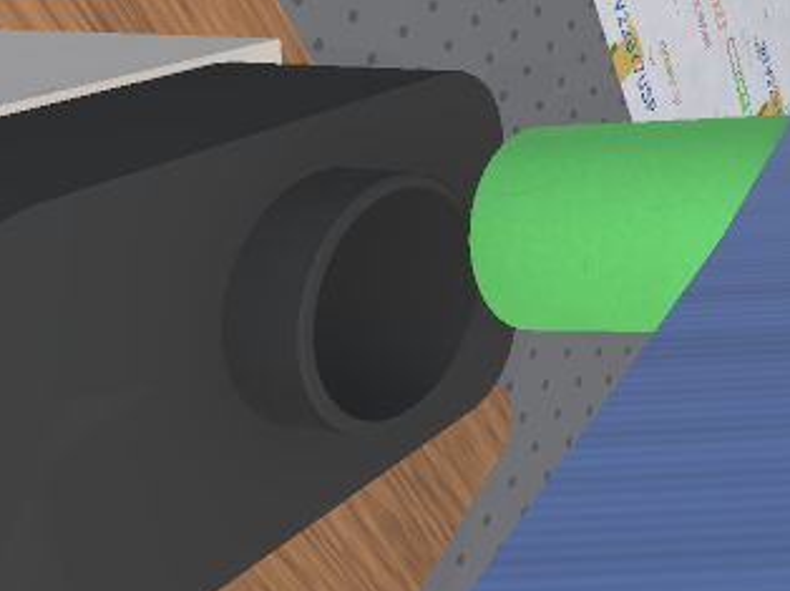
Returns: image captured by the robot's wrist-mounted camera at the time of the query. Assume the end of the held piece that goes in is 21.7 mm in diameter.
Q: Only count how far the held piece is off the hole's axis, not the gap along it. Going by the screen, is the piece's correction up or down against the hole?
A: The correction is down on the screen.
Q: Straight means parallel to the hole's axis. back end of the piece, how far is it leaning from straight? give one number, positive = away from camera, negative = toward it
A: -4°
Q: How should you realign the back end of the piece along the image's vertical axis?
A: Tilt it down
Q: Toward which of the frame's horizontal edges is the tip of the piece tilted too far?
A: Toward the bottom edge
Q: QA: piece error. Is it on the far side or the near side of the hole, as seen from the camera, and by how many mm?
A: Far side, 15.7 mm
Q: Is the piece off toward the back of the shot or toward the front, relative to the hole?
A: Toward the back
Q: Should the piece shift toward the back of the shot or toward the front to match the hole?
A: Toward the front
